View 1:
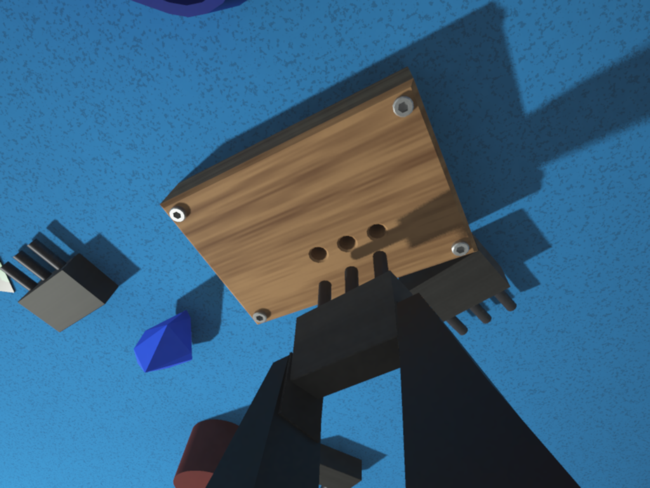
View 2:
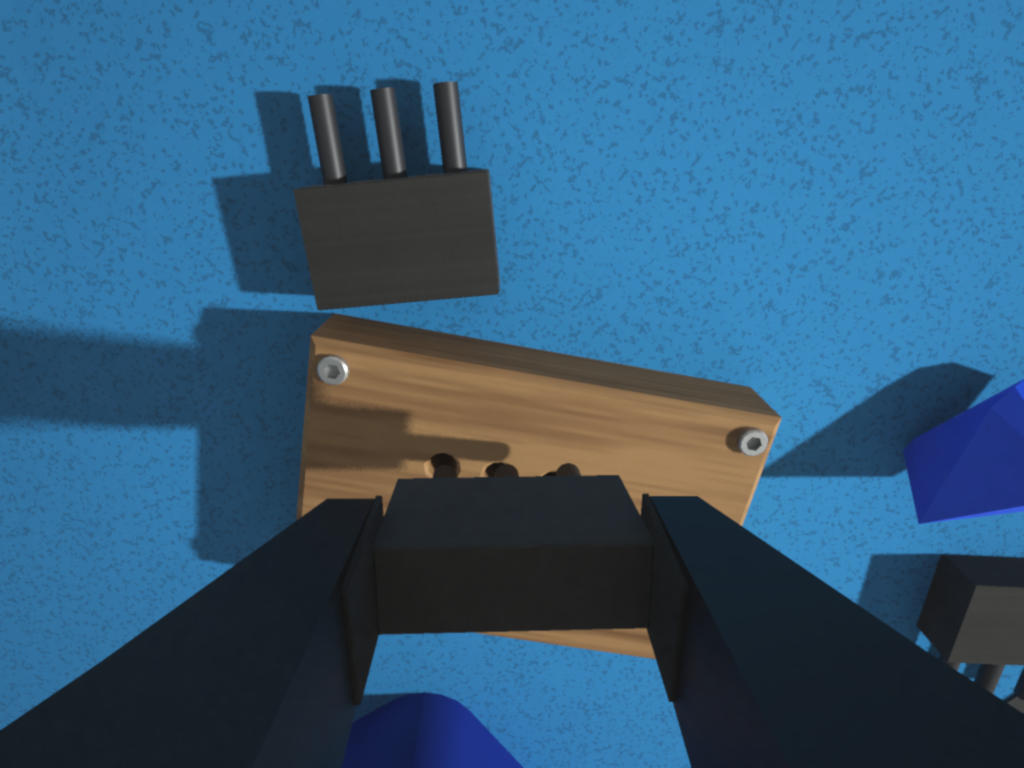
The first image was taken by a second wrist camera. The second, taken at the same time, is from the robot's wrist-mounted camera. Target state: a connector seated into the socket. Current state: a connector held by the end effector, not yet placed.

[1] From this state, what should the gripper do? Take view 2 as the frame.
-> Swing the connector's tail end 7° to the far side, pivoting on its leading end. Twist it 11° clockwise, as seen from its tail end. Move the connector 1.7 mm left and 5.4 mm to the far side. Then guide it straight in.
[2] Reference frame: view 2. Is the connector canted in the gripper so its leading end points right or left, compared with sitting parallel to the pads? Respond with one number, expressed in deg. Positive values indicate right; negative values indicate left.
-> -1
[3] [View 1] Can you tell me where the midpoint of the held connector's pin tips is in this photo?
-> (351, 270)
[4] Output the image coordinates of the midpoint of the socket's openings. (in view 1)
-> (347, 243)
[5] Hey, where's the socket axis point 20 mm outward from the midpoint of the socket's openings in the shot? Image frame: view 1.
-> (345, 278)
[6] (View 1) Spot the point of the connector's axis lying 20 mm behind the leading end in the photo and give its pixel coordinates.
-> (352, 314)
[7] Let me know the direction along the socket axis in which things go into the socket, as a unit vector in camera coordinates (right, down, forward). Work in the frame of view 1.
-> [0.08, -0.56, 0.83]
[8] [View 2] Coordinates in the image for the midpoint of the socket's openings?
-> (498, 476)
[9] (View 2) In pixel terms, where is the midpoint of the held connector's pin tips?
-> (506, 475)
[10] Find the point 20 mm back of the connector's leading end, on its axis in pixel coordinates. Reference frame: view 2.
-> (509, 522)
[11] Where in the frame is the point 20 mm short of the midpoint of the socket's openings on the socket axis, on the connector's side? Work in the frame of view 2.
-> (496, 530)
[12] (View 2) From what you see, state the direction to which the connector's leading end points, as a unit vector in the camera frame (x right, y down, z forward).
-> [-0.03, -0.24, 0.97]
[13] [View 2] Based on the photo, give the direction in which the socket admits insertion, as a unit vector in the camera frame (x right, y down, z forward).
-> [0.00, -0.35, 0.94]
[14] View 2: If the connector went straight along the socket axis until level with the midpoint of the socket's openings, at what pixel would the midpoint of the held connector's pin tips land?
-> (506, 453)
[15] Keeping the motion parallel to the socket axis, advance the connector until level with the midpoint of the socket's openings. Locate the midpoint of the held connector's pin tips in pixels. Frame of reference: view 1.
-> (351, 255)
